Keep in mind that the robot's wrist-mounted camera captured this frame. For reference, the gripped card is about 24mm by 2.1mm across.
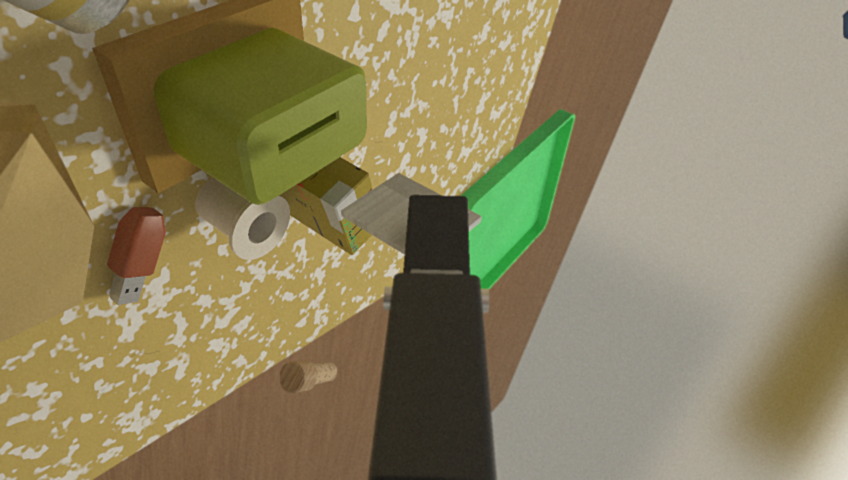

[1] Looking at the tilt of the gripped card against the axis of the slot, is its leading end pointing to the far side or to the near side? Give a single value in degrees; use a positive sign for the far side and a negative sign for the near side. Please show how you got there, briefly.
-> If it were straight, the gripped card would be seen about 59° from end-on
It's seen about 54° from end-on
Its tail end leans 59 - 54 = 5° to the near side, so its leading end points to the far side
Answer: 5
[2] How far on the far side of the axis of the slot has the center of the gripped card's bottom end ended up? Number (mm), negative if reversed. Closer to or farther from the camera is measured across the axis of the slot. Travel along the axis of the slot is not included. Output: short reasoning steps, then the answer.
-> Leading end at (370, 193), slot at (310, 131)
Gap along the axis ≈ 28.0 mm
Pushed straight in, it lands at (304, 154)
Its miss has a component of 6.2 px to the far side
Scale that way ≈ 2.07 px/mm
Offset = 6.2 / 2.07 = 3.0 mm
Answer: 3.0
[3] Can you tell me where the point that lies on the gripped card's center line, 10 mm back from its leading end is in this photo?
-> (395, 207)
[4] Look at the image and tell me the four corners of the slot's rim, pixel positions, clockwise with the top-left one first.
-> (279, 145), (337, 112), (337, 119), (280, 152)
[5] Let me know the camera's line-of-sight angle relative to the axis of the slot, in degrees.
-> 51°
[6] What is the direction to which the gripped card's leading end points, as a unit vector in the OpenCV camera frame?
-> [-0.76, -0.44, 0.48]
